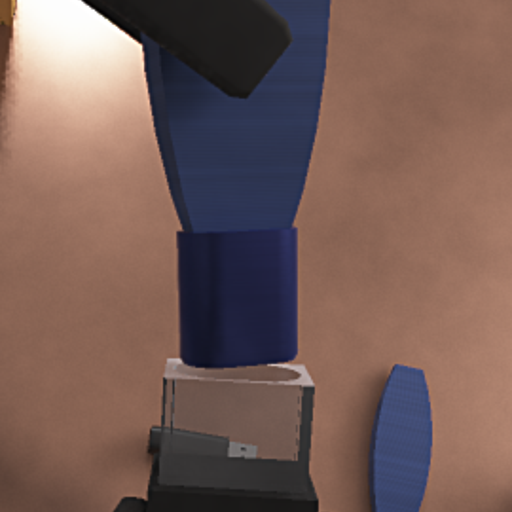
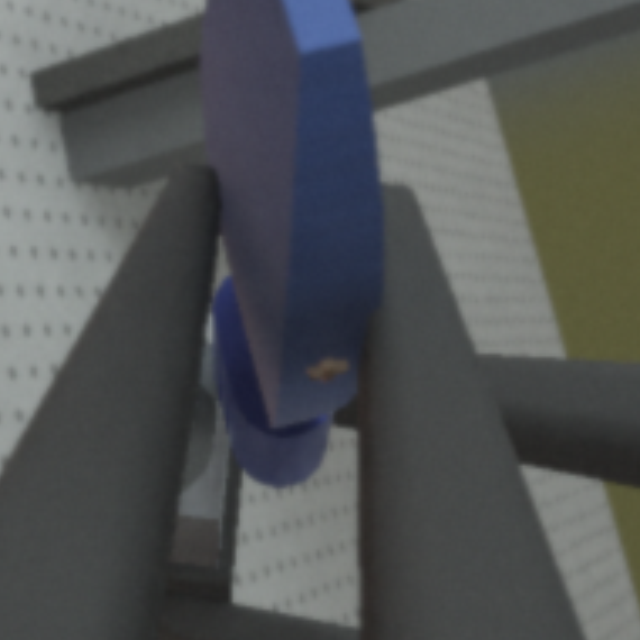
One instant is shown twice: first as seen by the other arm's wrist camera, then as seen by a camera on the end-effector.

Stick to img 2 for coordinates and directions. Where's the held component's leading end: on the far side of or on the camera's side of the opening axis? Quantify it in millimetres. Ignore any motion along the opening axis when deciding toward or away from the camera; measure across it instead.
1.4 mm to the camera's side
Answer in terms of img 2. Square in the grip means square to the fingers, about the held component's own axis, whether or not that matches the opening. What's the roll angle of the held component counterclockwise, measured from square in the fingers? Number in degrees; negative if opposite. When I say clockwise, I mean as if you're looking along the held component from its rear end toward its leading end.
20
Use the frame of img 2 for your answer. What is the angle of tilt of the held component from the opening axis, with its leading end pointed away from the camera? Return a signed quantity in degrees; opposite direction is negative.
4
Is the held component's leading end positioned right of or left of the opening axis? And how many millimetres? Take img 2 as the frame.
11.3 mm right
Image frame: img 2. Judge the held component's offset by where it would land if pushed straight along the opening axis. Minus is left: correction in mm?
-11.3 mm
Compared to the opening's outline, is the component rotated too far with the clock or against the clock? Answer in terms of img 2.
against
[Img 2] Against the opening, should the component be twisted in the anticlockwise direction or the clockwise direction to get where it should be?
clockwise
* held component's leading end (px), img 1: (239, 359)
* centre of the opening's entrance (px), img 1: (237, 371)
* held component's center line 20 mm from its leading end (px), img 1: (237, 212)
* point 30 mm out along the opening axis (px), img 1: (248, 168)
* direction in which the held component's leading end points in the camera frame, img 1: [0.03, 0.99, 0.14]
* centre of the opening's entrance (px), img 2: (159, 405)
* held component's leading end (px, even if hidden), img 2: (269, 405)
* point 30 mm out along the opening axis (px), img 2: (152, 279)
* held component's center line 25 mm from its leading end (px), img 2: (275, 319)
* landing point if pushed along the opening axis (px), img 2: (268, 420)
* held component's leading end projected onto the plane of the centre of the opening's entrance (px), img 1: (237, 388)
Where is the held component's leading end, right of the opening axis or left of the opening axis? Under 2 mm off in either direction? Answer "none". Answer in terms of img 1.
none
